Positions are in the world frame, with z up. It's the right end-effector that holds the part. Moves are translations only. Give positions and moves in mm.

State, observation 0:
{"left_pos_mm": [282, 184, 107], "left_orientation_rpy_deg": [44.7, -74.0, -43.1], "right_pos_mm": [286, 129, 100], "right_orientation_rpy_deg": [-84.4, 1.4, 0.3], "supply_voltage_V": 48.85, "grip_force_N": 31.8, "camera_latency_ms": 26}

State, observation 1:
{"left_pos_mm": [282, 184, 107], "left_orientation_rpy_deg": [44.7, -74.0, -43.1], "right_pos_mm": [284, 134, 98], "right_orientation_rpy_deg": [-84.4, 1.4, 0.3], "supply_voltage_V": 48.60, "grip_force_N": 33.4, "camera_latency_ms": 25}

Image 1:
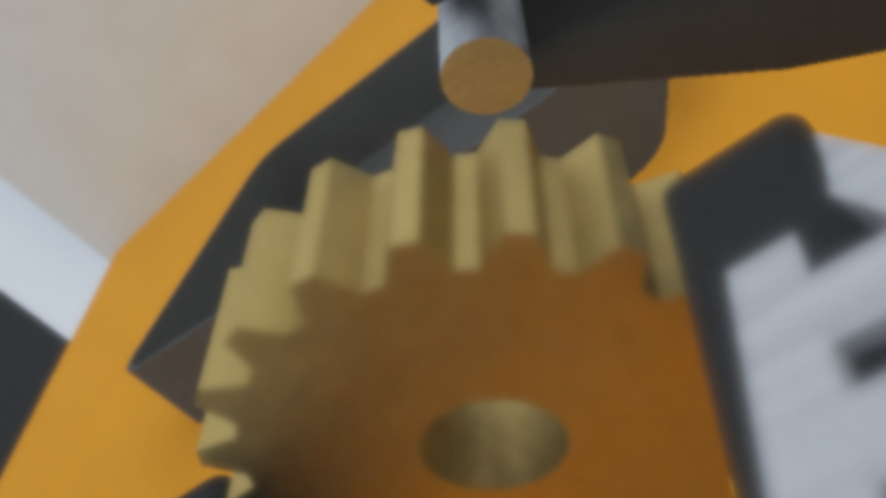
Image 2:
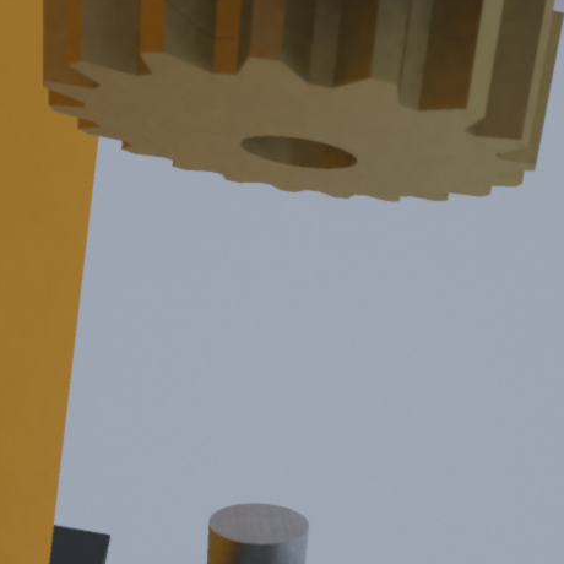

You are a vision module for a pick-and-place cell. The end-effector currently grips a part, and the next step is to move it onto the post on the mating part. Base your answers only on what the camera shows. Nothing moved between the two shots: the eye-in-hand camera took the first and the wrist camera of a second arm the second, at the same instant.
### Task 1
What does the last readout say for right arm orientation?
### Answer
[-84.4, 1.4, 0.3]
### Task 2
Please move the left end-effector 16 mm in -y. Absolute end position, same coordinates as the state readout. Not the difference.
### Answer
[282, 168, 107]
